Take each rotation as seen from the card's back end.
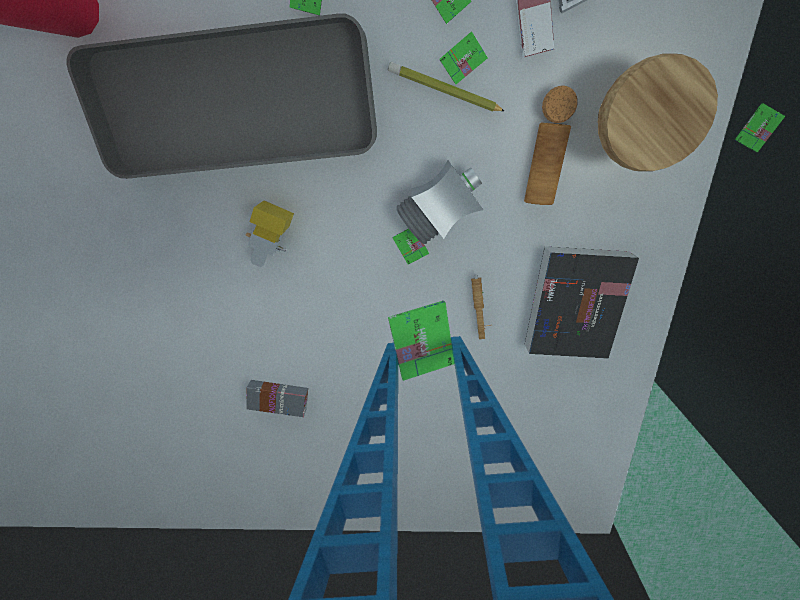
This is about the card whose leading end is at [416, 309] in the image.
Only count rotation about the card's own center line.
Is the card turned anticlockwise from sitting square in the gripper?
No
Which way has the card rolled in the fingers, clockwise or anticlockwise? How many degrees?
Clockwise, 16°
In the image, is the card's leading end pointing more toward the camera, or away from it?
Toward
